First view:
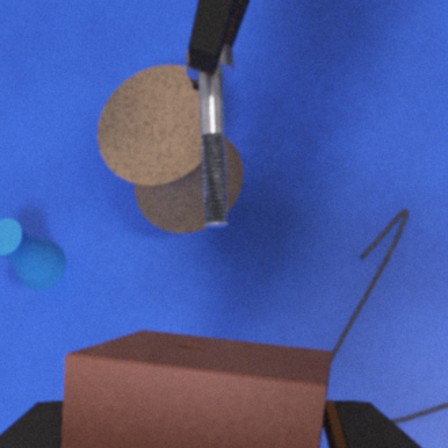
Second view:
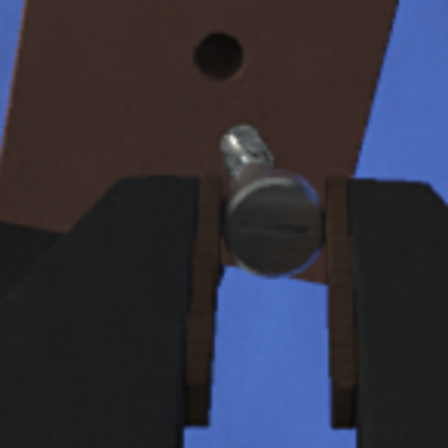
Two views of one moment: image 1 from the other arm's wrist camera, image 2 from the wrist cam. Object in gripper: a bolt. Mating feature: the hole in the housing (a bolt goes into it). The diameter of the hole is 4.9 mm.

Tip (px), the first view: x=216, y=225
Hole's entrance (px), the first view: x=192, y=347
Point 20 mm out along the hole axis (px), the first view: x=202, y=221
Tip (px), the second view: x=242, y=146
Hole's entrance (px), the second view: x=220, y=57
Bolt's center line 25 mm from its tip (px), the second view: x=272, y=222
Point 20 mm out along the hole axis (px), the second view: x=211, y=123
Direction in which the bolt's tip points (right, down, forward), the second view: [-0.12, -0.25, 0.96]
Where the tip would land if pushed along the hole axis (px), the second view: x=247, y=78
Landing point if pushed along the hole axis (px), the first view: x=205, y=346
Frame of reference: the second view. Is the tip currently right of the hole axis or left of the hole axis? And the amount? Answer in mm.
Right, 3 mm
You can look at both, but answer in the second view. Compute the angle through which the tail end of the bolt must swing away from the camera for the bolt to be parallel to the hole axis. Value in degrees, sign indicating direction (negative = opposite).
+8
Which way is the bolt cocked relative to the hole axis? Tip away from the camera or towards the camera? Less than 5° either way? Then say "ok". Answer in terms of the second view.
Away
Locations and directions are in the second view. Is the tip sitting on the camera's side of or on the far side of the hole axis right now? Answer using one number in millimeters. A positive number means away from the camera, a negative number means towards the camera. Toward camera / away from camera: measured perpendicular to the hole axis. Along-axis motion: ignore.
+2
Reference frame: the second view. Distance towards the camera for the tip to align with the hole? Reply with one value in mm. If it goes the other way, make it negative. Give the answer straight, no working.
+2
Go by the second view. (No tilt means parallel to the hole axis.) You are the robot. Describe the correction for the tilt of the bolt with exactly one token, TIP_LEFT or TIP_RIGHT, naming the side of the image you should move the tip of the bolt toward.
TIP_RIGHT
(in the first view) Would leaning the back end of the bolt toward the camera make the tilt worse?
No
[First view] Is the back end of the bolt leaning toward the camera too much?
No
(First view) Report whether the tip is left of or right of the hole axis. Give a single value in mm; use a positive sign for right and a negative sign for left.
+2
